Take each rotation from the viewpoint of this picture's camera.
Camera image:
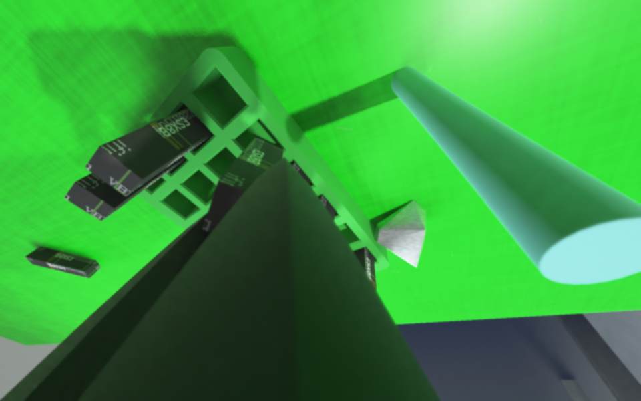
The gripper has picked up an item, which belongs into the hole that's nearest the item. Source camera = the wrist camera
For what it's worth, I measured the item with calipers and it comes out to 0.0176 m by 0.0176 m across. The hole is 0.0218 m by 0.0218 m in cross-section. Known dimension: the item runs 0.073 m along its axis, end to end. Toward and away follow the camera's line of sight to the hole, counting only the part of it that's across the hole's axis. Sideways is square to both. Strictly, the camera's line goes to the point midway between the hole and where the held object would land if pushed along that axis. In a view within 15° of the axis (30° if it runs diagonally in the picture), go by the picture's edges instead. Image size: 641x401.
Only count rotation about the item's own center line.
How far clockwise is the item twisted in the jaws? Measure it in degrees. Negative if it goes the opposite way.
-27
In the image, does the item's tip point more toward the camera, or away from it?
Away
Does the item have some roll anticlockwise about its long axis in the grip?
Yes
